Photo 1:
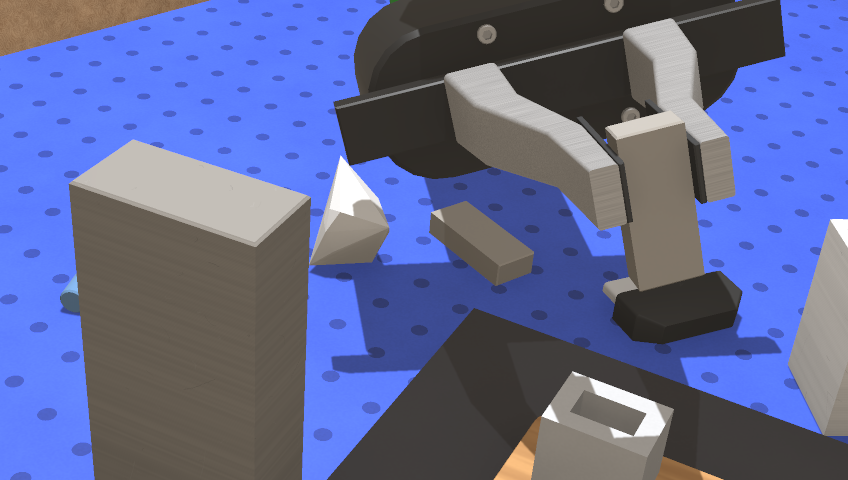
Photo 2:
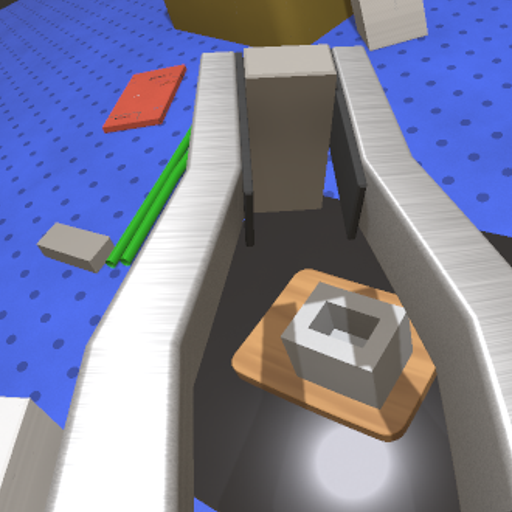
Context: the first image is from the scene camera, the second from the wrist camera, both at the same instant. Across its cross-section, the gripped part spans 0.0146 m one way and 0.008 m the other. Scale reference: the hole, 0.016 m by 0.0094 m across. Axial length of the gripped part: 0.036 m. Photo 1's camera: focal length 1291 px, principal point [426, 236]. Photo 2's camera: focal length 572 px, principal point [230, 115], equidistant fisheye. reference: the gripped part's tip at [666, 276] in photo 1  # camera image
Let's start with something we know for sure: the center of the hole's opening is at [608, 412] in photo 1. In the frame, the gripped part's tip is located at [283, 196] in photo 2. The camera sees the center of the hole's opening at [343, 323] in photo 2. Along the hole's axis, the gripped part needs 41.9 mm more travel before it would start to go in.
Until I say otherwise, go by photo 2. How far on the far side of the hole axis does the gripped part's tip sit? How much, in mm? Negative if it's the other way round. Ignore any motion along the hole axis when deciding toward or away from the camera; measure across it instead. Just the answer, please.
+4.6
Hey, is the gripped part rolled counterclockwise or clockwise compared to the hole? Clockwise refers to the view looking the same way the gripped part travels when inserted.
counterclockwise
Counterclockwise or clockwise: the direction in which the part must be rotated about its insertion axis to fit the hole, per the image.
clockwise
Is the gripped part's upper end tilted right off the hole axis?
yes
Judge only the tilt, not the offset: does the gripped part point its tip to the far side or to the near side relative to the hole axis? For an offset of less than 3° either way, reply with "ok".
far side
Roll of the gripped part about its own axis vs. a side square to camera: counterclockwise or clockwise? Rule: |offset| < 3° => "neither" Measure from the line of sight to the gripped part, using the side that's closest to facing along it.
counterclockwise
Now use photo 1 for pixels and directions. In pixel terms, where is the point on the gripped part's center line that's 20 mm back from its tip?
[654, 193]
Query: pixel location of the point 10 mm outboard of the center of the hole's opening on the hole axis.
[615, 379]
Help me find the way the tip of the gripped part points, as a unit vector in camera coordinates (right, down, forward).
[0.20, 0.89, 0.40]
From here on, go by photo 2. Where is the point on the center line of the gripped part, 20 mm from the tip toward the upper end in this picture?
[286, 128]
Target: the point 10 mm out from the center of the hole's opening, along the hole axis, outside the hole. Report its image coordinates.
[337, 300]
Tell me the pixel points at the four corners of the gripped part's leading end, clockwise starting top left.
[249, 185], [314, 181], [318, 208], [251, 212]
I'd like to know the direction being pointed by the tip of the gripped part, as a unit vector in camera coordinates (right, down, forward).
[0.04, 0.73, 0.68]
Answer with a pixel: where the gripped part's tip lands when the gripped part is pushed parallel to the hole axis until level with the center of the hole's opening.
[321, 315]
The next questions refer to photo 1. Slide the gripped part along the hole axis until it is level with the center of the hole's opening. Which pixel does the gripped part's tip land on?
[634, 422]
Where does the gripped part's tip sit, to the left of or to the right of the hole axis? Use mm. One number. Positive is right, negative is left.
+6.4
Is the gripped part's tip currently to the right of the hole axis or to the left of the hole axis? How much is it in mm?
6.4 mm right
